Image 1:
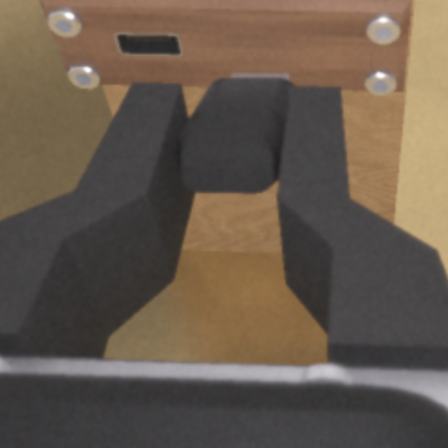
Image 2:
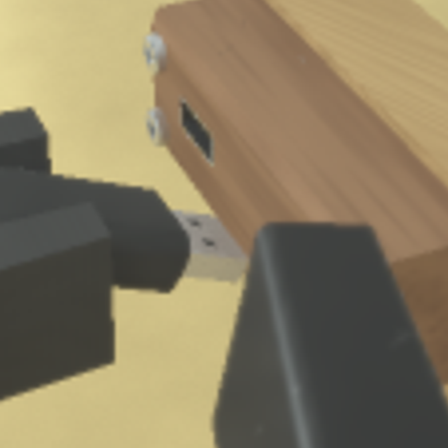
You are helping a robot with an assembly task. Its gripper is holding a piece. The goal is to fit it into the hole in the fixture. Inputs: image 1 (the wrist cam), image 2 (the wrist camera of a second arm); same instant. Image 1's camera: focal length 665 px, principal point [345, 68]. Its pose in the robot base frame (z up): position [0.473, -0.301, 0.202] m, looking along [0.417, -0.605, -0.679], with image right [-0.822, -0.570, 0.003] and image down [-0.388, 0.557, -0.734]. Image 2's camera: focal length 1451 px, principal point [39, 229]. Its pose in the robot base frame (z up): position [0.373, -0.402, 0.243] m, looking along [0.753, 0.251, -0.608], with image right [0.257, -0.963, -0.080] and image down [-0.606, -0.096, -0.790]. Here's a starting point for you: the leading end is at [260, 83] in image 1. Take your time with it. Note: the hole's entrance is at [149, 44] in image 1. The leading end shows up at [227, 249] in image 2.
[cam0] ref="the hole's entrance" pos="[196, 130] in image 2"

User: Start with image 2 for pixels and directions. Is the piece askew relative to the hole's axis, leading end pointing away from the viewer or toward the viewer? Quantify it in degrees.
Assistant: Away, 18°
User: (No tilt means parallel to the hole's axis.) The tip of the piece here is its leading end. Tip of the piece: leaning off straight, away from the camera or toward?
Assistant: Away
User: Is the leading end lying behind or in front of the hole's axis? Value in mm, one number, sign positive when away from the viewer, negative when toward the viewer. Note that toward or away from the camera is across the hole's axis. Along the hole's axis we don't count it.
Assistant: -15.2
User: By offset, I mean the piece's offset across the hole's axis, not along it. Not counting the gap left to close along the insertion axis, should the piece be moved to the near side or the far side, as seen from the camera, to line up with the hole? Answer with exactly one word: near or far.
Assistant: far
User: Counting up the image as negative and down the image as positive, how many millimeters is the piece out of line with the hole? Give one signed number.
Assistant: +19.1 mm
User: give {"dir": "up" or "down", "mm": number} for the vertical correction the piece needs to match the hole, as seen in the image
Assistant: {"dir": "up", "mm": 19.1}
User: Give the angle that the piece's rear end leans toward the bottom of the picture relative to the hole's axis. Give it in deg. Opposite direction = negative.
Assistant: -19
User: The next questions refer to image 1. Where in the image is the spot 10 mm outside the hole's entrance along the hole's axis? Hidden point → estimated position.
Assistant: [136, 77]
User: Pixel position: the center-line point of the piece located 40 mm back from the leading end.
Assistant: [229, 162]
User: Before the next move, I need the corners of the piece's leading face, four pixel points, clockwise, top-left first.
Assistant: [231, 72], [289, 73], [289, 93], [232, 93]
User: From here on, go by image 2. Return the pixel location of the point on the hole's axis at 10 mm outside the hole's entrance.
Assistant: [139, 145]
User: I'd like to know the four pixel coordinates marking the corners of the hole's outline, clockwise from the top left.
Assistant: [181, 97], [212, 137], [212, 164], [182, 124]
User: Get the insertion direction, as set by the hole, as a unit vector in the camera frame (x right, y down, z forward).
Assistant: [0.95, -0.25, 0.20]
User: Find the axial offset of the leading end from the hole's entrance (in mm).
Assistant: 5.2 mm
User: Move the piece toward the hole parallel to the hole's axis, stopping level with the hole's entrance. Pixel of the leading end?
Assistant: [258, 240]
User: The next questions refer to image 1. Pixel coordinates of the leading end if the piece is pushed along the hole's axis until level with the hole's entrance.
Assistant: [263, 66]
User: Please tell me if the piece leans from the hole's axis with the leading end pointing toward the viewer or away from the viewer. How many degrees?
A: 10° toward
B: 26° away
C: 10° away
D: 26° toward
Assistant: B
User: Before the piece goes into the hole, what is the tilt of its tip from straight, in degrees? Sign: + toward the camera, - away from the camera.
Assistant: -26°
